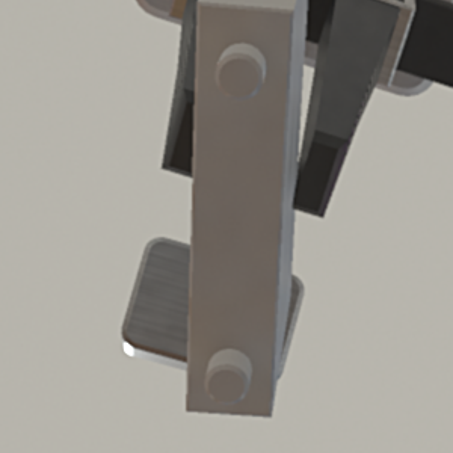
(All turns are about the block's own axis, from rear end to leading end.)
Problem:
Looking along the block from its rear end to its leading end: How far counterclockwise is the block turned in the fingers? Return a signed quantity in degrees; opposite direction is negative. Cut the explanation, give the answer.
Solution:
-13.3
